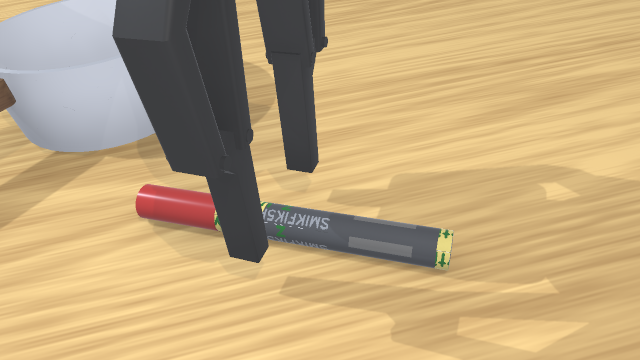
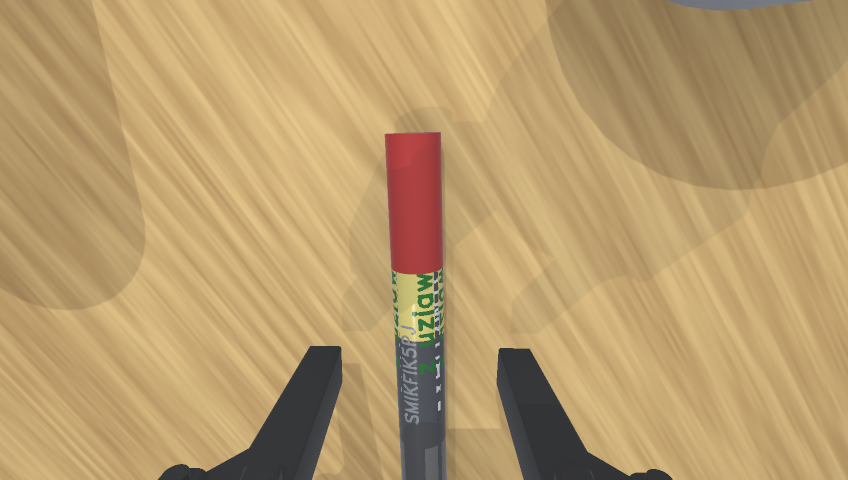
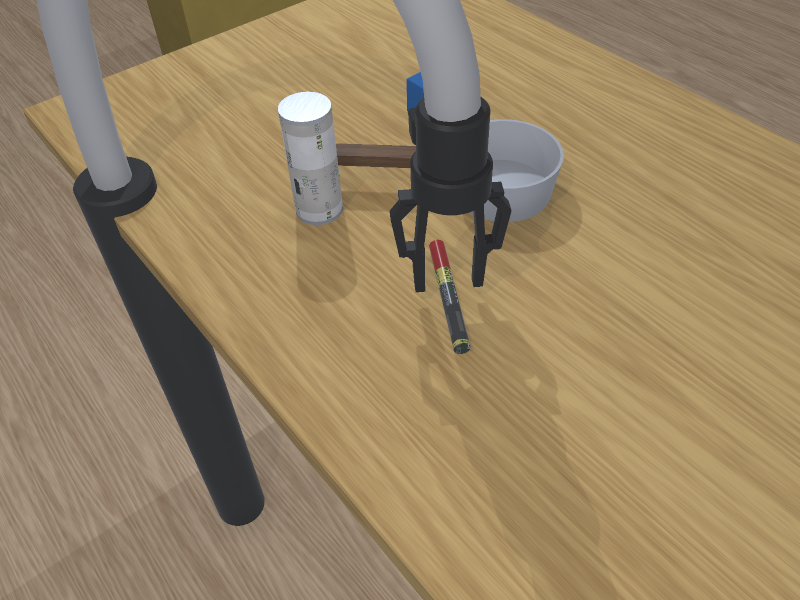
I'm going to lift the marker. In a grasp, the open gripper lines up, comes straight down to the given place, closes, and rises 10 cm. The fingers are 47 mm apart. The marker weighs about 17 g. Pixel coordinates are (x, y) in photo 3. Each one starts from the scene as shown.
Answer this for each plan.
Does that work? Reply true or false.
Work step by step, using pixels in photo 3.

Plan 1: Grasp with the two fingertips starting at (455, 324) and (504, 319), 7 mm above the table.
Way in: a finger hits the marker at (455, 314).
Answer: false

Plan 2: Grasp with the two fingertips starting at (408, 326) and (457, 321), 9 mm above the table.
Way in: a finger hits the marker at (458, 321).
Answer: false

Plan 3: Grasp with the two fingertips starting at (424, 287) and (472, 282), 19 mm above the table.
Way in: clear.
Between the pads: nothing. They close 3 mm short of it.
Answer: false
